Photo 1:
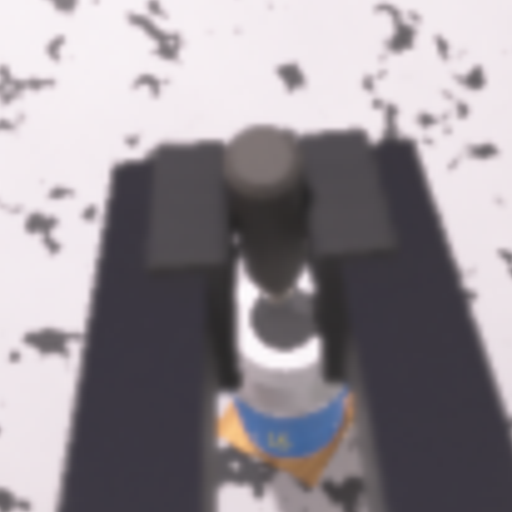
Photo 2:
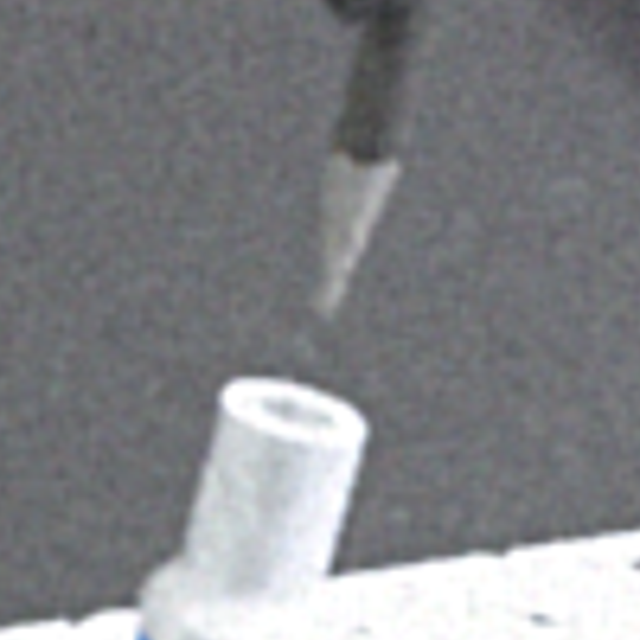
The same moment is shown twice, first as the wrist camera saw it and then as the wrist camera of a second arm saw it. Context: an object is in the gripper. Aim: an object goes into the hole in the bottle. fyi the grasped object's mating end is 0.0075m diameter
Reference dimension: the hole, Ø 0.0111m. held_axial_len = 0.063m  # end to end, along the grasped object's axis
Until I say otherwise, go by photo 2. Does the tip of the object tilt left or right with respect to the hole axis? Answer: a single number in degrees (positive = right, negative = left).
-0.3
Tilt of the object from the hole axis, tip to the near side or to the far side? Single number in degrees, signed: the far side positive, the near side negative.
-0.3
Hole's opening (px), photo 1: (284, 317)
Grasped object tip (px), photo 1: (278, 300)
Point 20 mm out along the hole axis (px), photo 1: (282, 287)
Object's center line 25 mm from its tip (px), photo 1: (273, 256)
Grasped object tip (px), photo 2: (322, 314)
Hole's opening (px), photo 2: (294, 411)
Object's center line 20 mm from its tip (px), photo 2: (367, 149)
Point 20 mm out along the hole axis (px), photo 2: (337, 250)
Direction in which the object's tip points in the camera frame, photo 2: [-0.22, 0.85, 0.49]
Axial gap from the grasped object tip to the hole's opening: 12.0 mm
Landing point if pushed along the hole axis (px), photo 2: (296, 410)
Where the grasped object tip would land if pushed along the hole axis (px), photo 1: (280, 317)
